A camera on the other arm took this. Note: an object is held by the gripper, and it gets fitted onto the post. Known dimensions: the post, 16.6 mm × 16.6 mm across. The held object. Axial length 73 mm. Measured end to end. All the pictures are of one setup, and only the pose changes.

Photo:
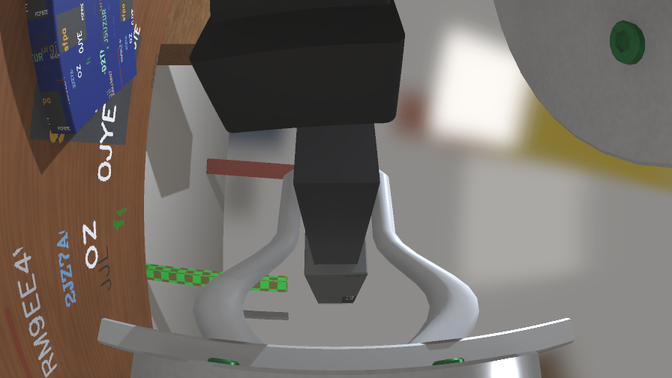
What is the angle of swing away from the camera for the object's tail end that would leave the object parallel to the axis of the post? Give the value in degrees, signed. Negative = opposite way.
-1.1
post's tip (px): (336, 146)
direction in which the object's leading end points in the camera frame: [0.07, 0.47, 0.88]

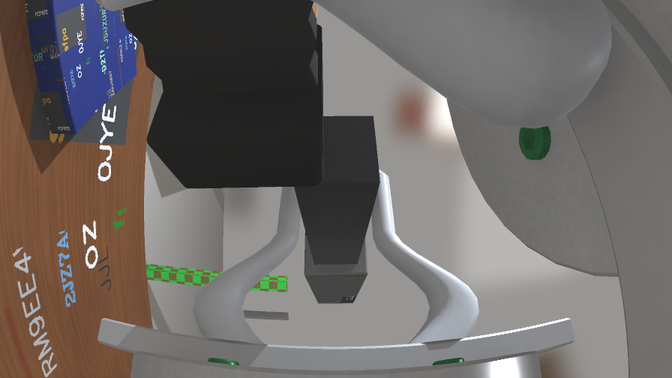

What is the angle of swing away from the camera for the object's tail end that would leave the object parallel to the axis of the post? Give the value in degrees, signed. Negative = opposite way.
+1.9
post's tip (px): (336, 146)
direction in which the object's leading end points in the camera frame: [-0.02, 0.43, 0.90]

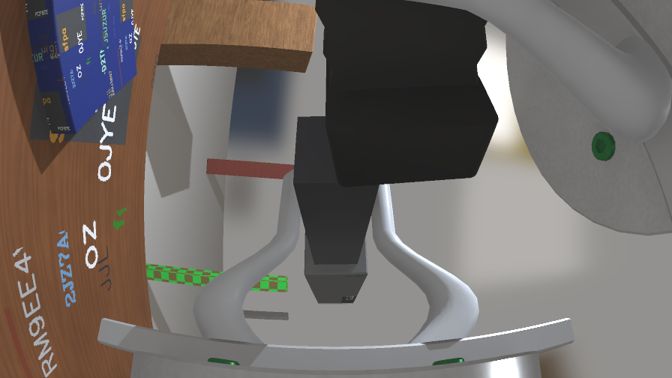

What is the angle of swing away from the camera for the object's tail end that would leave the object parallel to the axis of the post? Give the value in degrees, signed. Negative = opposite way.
-3.0
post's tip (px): (336, 146)
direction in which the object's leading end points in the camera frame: [0.12, 0.52, 0.85]

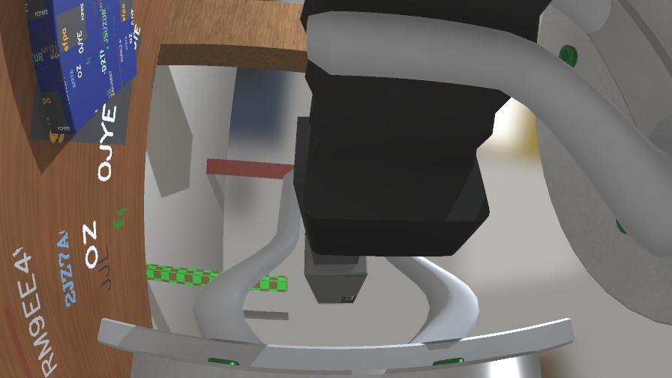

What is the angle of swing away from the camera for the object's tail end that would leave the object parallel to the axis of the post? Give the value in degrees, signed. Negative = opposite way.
-4.5

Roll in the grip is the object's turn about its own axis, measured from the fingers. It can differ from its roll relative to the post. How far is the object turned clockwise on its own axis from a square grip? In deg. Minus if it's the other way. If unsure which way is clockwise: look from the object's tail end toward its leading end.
0.0
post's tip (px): (336, 146)
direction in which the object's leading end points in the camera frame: [0.00, 0.53, 0.85]

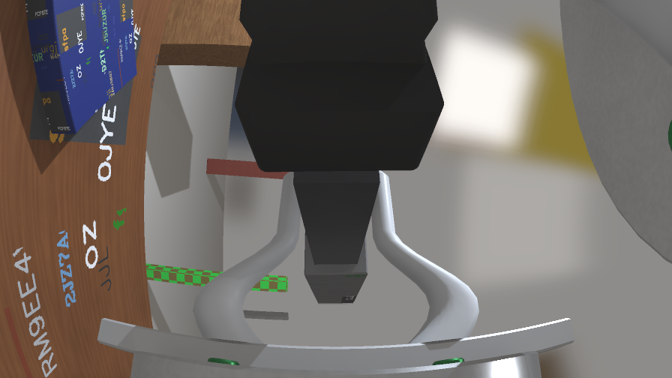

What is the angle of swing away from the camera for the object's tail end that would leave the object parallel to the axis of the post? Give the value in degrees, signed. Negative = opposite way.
-0.1
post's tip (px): (336, 146)
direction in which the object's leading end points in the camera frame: [0.00, 0.46, 0.89]

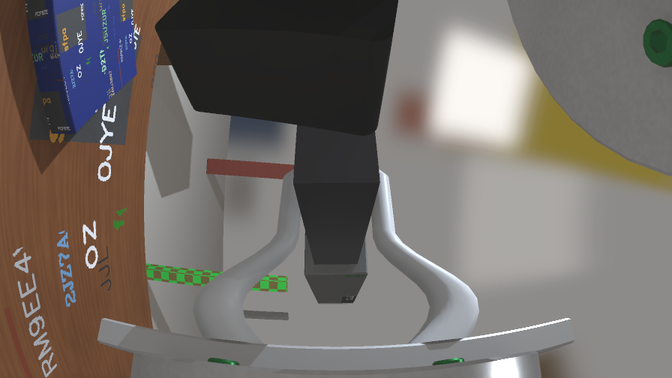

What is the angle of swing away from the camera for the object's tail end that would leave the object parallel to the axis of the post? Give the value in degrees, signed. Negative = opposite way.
0.0
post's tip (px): (336, 146)
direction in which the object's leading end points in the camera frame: [0.00, 0.46, 0.89]

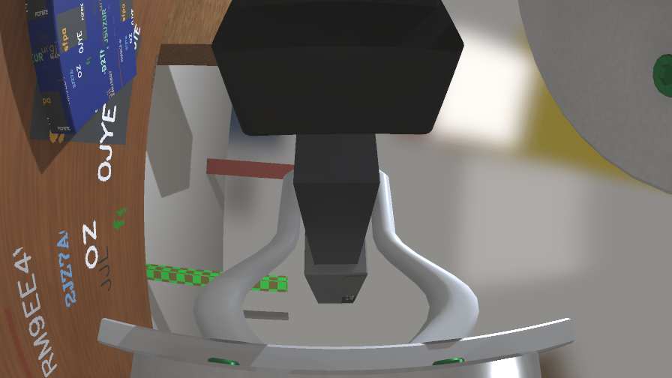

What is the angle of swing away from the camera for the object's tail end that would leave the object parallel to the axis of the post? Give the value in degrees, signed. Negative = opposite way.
0.0
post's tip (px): (336, 146)
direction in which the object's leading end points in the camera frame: [0.00, 0.46, 0.89]

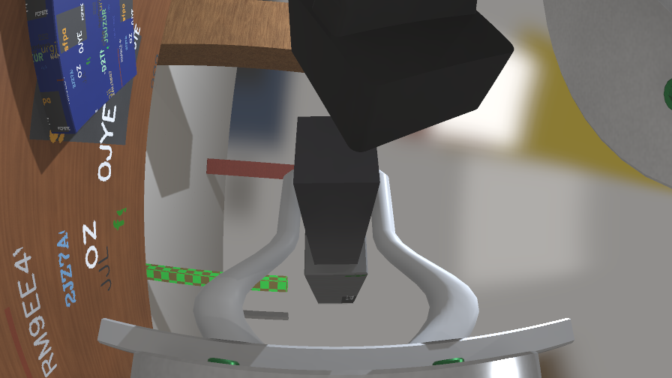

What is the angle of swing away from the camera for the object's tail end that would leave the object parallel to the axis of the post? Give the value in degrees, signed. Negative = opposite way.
+2.8
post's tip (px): (336, 146)
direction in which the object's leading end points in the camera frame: [-0.05, 0.41, 0.91]
